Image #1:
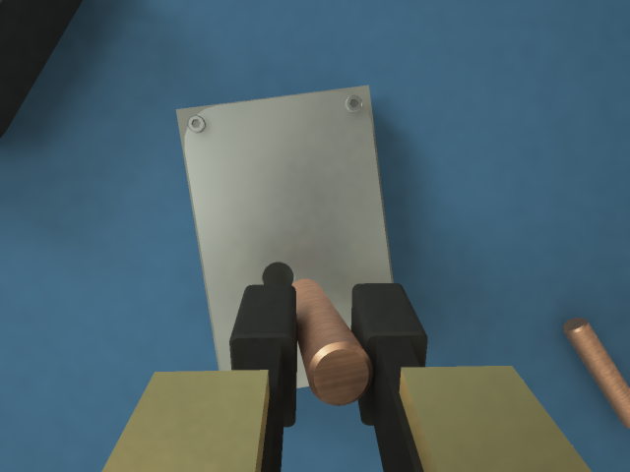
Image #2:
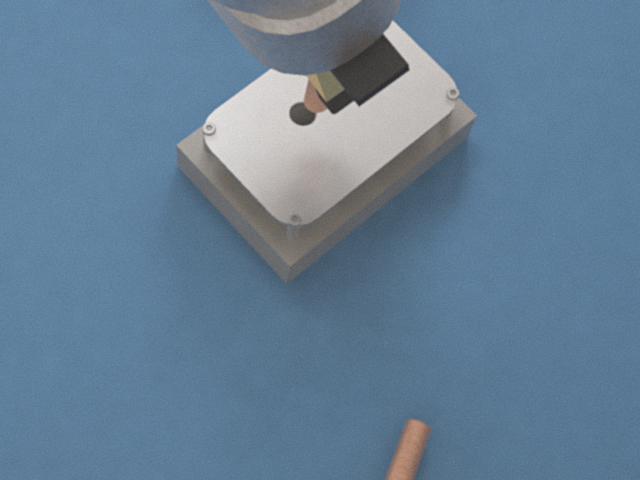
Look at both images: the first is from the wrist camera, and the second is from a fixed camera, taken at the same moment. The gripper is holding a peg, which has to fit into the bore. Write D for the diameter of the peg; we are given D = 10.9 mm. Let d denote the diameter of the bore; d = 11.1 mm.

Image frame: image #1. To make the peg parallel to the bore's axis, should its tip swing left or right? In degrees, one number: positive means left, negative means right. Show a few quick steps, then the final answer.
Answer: Tip at (305, 296)
50 mm back along its center line: (334, 360)
If it were straight, that would be at (315, 358)
The difference has a component of 18.4 px right
At about 5.61 px/mm, that's 18.4 / 5.61 = 3.3 mm
Its rear end leans asin(3.3 / 50) = 4° that way, so its tip points left
Answer: -4
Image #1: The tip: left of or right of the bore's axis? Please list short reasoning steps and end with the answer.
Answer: Tip at (305, 296), bore at (278, 277)
Gap along the axis ≈ 25.1 mm
Pushed straight in, it lands at (302, 280)
Its miss has a component of 24.1 px right
Scale that way ≈ 2.84 px/mm
Offset = 24.1 / 2.84 = 8.5 mm
Answer: right
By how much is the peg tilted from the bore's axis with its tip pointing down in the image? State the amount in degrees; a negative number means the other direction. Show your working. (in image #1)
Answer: Tip at (305, 296)
50 mm back along its center line: (334, 360)
If it were straight, that would be at (315, 358)
The difference has a component of 2.2 px down in the image
At about 5.47 px/mm, that's 2.2 / 5.47 = 0.4 mm
Its rear end leans asin(0.4 / 50) = 0° that way
Answer: 0
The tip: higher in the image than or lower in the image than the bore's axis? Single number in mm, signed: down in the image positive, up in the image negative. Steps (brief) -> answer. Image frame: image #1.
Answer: Tip at (305, 296), bore at (278, 277)
Gap along the axis ≈ 25.1 mm
Pushed straight in, it lands at (302, 280)
Its miss has a component of 3.1 px down in the image
Scale that way ≈ 2.8 px/mm
Offset = 3.1 / 2.8 = 1.1 mm
Answer: 1.1
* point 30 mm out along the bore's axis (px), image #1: (275, 296)
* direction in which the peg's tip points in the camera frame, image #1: [-0.13, -0.09, 0.99]
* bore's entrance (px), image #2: (302, 113)
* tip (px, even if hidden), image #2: (316, 101)
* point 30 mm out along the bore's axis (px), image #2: (308, 78)
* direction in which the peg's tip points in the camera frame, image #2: [-0.11, 0.33, 0.94]
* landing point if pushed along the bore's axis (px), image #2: (311, 130)
